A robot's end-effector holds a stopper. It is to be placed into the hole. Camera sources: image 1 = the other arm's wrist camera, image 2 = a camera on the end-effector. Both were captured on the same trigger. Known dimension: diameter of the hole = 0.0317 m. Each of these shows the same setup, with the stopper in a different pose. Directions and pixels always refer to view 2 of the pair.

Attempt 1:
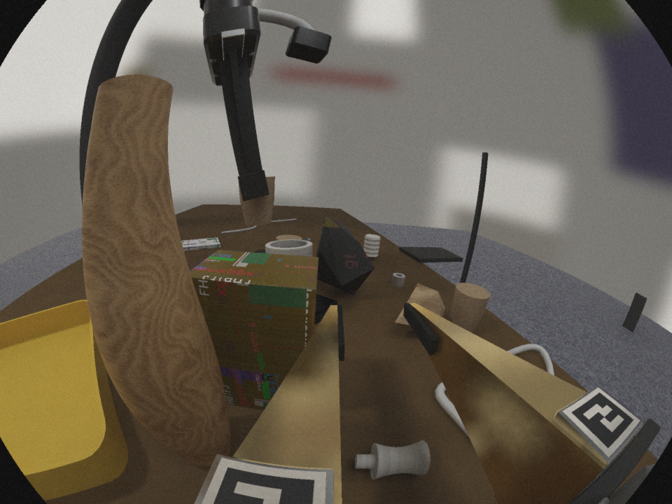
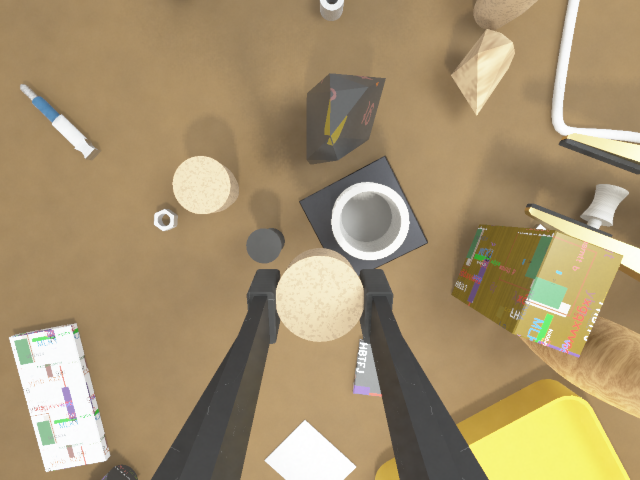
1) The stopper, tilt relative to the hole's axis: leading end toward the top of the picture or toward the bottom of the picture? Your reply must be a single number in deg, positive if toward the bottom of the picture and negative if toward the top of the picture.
-1
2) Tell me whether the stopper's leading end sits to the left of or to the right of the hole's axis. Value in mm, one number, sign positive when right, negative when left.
-24
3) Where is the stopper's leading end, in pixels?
[320, 271]
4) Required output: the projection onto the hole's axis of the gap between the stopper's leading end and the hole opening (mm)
16

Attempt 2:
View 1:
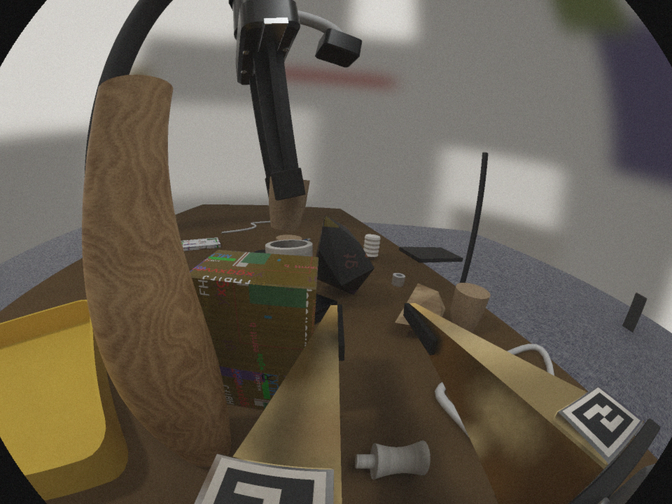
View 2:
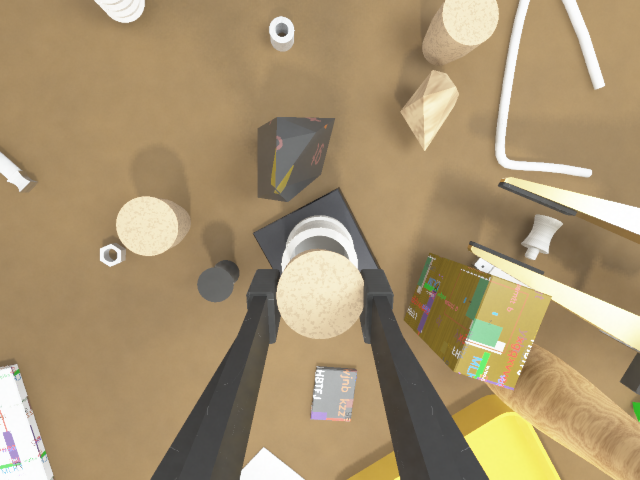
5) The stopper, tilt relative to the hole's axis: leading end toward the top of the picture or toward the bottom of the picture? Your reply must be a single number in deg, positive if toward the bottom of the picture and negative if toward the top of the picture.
6
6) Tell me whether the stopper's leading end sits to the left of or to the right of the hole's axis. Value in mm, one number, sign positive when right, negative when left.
-3
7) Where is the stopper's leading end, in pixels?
[313, 277]
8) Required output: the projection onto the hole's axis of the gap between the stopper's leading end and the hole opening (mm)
14

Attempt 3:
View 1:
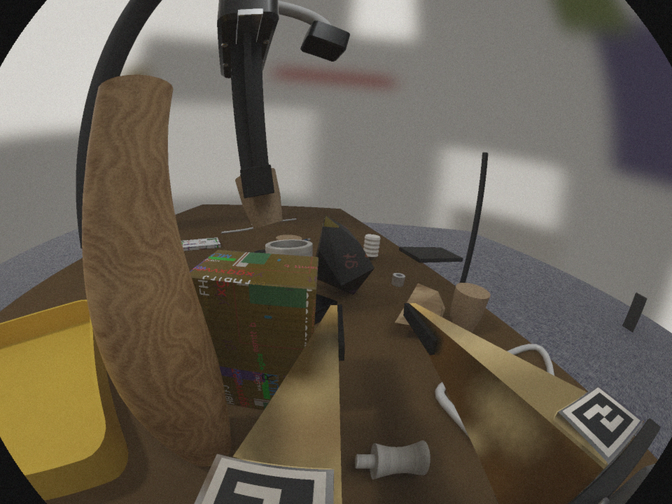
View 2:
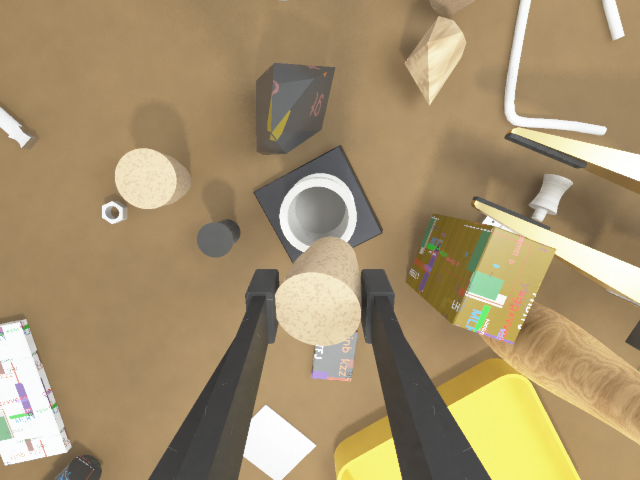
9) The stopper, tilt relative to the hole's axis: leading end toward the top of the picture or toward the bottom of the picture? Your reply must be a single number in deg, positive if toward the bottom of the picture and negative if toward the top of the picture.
-13
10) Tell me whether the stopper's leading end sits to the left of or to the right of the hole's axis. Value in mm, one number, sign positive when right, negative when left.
7
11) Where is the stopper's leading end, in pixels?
[331, 259]
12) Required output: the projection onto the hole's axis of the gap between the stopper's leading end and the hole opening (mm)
18

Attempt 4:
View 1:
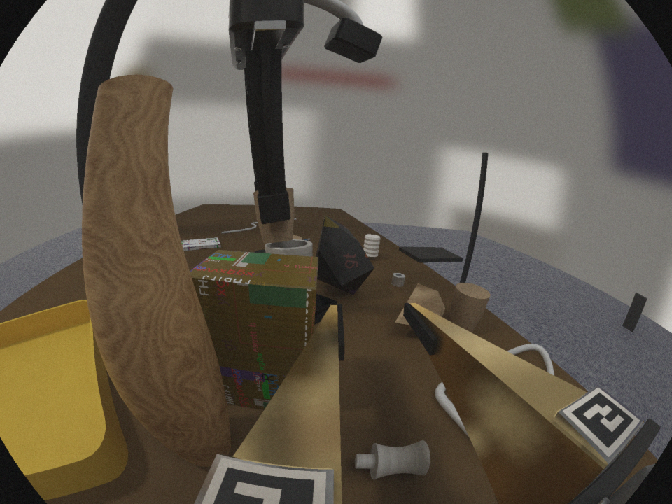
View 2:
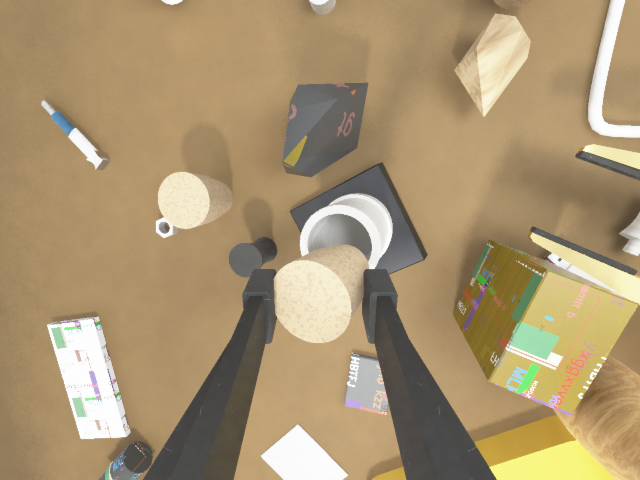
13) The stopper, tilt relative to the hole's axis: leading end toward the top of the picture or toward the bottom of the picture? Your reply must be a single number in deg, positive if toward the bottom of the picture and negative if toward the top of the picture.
-3
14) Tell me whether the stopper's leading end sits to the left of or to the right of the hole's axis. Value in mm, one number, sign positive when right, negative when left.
4
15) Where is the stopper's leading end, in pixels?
[345, 268]
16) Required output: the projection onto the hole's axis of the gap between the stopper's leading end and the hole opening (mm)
3
